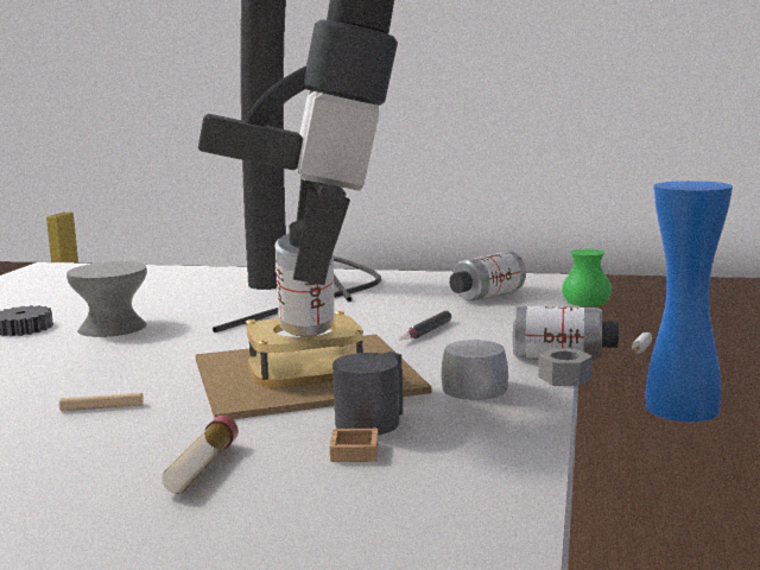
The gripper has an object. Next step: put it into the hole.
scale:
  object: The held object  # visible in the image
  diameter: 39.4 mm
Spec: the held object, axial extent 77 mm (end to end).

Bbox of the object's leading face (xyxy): [282, 311, 331, 336]
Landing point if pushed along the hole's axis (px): (307, 332)
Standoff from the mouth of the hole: 0.62 cm
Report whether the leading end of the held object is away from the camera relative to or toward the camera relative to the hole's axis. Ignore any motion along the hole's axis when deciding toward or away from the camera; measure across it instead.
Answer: Toward
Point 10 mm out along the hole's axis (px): (303, 314)
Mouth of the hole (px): (304, 327)
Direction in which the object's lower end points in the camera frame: [-0.01, 0.89, 0.46]
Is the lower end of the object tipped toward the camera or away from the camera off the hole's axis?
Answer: Away
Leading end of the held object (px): (306, 323)
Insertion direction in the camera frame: [0.03, 0.97, 0.22]
